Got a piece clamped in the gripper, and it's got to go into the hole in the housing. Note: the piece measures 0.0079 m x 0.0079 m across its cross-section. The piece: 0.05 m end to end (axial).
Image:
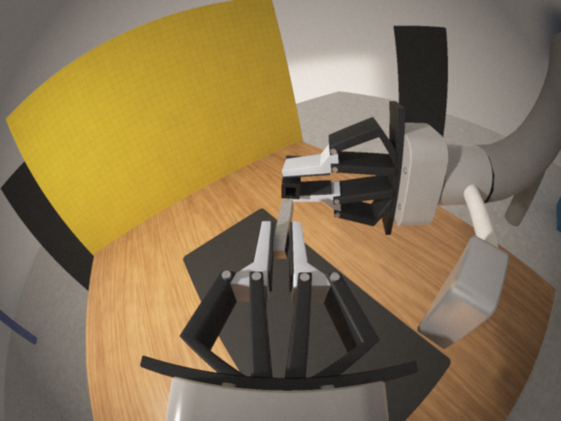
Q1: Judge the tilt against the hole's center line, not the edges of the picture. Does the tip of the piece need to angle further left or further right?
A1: Further left

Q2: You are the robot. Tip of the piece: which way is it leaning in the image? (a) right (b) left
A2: a

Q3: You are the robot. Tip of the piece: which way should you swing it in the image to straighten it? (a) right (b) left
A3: b
